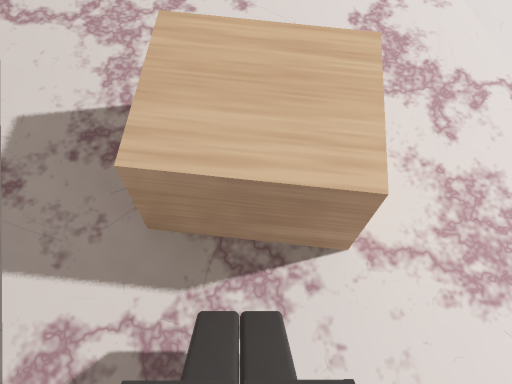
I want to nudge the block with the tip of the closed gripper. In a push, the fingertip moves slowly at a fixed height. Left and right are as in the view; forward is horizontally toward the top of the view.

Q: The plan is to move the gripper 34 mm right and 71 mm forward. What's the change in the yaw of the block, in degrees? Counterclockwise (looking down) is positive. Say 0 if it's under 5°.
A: 35
